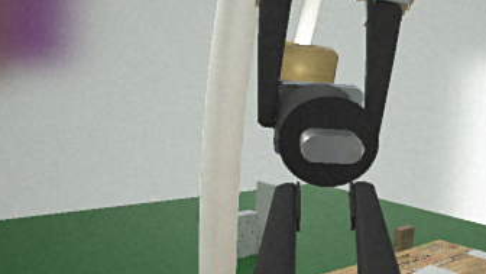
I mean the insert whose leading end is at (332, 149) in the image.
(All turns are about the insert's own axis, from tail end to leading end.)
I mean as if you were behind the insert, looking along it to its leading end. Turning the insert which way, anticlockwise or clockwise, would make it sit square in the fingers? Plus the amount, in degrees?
6.2 deg anticlockwise
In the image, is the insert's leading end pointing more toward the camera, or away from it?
Toward
